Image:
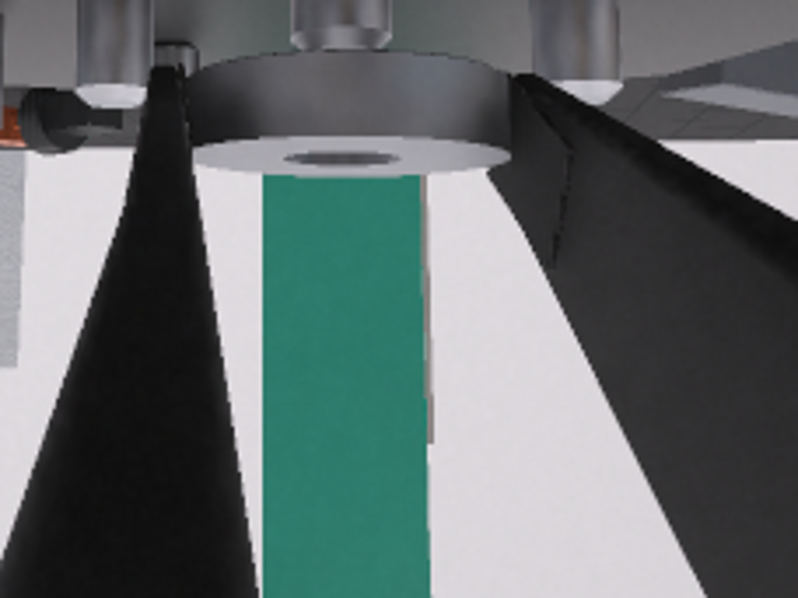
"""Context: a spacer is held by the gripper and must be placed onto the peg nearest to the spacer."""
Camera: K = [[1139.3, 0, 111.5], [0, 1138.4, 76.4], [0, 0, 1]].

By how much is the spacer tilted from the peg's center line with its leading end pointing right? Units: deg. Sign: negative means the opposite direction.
0

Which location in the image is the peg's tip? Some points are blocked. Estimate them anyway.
(340, 53)

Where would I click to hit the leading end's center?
(341, 83)

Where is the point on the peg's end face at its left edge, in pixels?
(306, 54)

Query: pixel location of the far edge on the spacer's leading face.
(341, 109)

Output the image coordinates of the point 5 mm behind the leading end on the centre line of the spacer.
(341, 123)

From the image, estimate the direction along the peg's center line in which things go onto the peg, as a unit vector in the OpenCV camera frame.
[0.03, -0.98, 0.19]

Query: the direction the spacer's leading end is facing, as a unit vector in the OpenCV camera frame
[0.03, -0.98, 0.19]

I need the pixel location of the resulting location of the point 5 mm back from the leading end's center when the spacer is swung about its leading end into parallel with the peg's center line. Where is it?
(341, 123)

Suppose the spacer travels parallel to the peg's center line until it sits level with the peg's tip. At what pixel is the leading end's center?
(340, 53)

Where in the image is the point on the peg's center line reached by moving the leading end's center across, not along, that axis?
(341, 83)
